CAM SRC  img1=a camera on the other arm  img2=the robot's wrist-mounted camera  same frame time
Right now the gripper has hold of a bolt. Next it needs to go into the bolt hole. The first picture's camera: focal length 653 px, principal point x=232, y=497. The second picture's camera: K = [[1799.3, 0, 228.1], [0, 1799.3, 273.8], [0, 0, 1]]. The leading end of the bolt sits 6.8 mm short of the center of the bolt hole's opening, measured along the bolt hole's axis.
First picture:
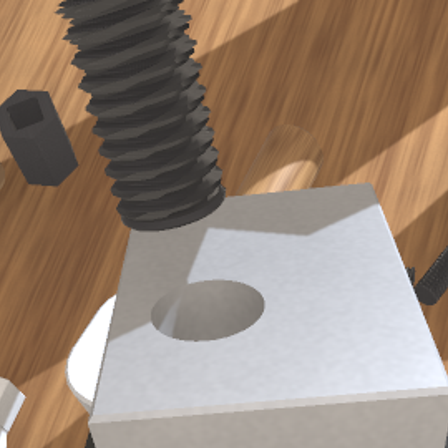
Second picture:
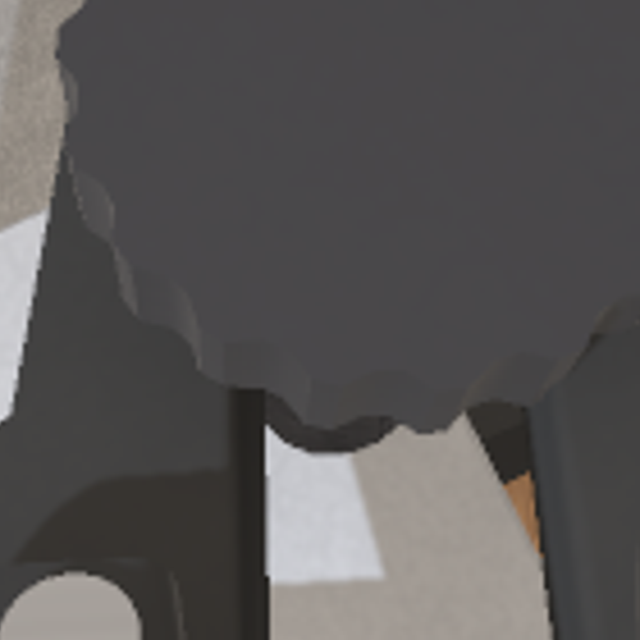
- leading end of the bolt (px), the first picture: x=173, y=209
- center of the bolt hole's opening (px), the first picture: x=207, y=308
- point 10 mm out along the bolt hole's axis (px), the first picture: x=192, y=197
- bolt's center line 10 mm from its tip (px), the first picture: x=141, y=82
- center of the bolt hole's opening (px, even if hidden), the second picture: x=264, y=337
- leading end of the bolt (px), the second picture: x=330, y=375
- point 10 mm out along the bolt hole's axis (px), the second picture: x=248, y=290
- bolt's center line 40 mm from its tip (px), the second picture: x=388, y=104
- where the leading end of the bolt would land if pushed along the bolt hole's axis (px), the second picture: x=336, y=402
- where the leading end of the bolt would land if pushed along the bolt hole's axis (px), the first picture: x=185, y=279
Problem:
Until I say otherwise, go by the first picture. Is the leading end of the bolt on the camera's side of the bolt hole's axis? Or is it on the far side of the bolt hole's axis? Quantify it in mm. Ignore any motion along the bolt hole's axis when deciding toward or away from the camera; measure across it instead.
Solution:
far side, 6.0 mm
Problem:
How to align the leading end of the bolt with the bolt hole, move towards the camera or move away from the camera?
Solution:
towards
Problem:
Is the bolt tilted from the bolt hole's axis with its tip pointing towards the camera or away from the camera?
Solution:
towards
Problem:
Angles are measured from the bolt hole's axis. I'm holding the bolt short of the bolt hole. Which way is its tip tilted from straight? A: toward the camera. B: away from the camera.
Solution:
A
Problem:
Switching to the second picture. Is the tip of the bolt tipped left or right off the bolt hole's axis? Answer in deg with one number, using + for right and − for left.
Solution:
-6
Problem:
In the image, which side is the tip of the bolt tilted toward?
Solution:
Left
